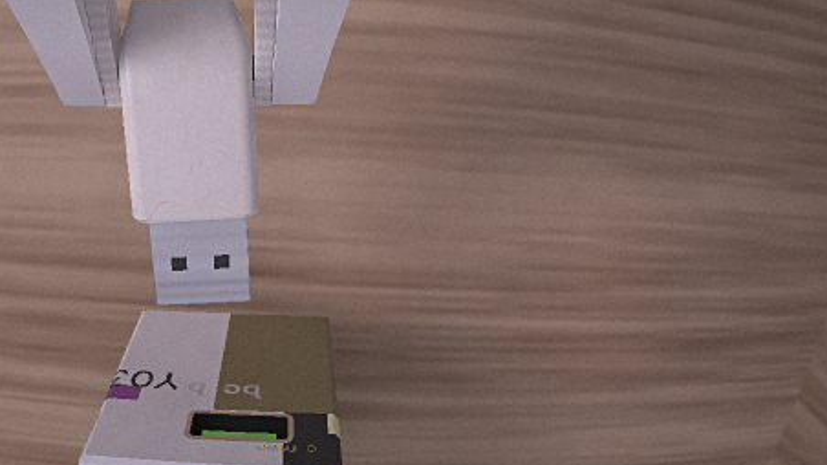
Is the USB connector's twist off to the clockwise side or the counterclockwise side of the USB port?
counterclockwise

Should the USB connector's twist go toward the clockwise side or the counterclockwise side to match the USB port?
clockwise

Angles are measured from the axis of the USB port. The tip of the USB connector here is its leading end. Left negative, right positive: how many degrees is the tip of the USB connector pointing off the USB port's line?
3°

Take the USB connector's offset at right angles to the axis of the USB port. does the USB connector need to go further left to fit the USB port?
no

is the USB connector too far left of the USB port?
yes

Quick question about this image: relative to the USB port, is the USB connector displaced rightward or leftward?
It's displaced leftward.

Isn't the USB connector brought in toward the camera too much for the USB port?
No
